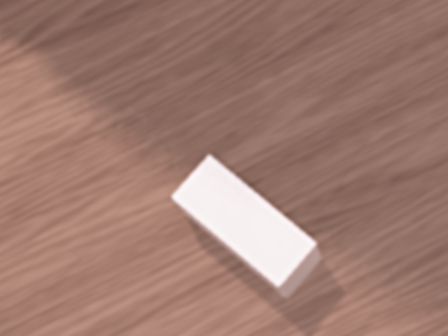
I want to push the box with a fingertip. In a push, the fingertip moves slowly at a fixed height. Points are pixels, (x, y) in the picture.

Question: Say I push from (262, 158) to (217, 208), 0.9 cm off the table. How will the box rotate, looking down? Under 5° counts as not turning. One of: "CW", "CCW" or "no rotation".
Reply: CCW
